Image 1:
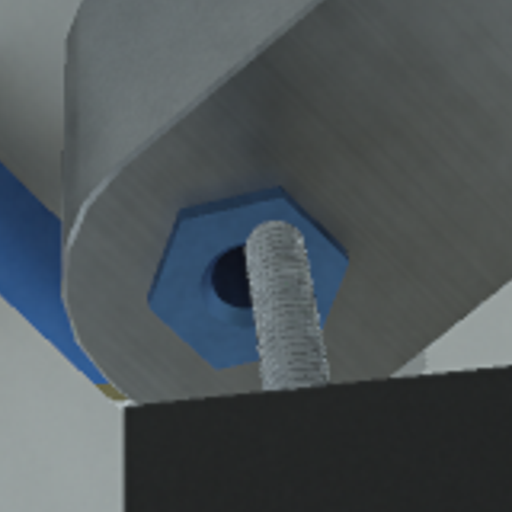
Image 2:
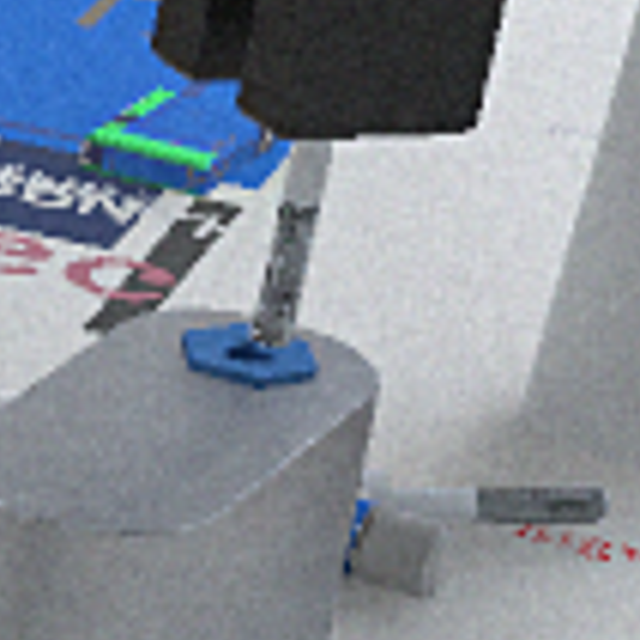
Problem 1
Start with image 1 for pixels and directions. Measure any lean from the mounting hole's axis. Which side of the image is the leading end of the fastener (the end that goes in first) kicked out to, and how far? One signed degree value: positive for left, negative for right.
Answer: -2°
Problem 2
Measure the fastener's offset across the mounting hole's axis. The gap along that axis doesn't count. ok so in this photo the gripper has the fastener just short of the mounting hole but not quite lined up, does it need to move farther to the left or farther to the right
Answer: farther to the left
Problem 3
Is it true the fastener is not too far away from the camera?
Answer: Yes
